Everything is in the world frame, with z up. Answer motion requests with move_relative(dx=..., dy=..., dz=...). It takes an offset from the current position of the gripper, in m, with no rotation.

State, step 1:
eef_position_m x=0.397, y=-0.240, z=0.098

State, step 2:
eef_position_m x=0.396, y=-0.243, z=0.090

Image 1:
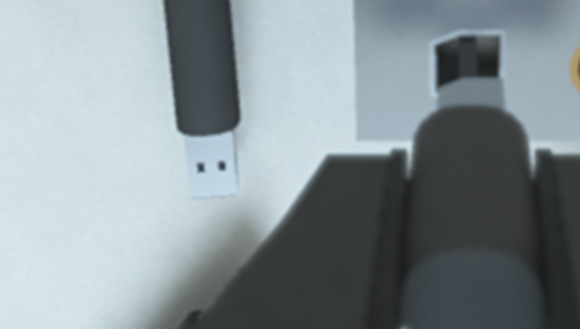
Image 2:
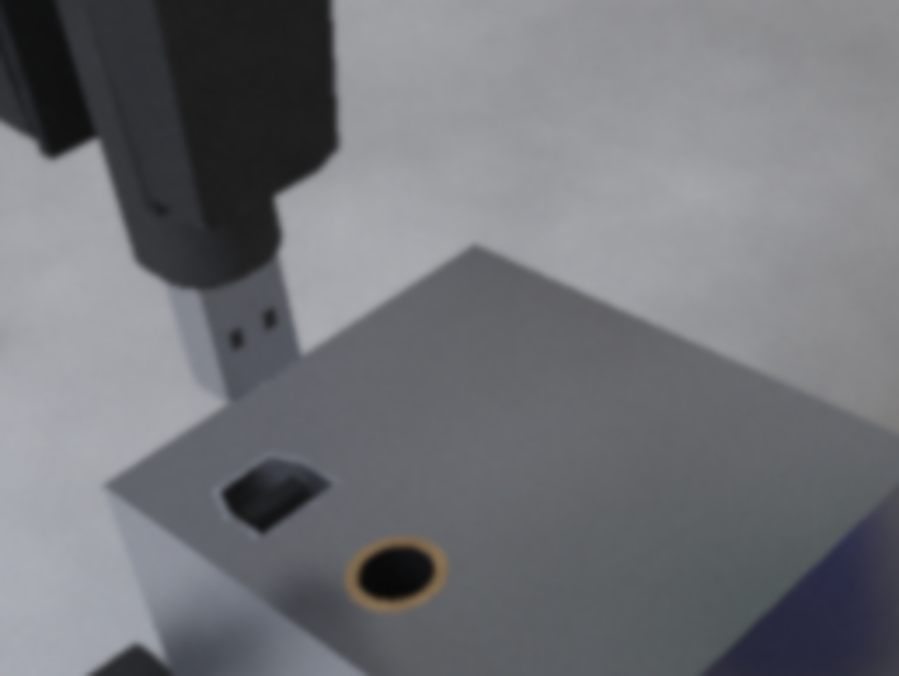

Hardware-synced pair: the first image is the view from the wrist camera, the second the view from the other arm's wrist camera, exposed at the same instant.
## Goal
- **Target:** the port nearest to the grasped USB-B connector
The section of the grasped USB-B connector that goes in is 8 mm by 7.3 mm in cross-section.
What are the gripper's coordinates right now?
x=0.396, y=-0.243, z=0.090
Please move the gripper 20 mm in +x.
move_relative(dx=0.020, dy=0.000, dz=0.000)
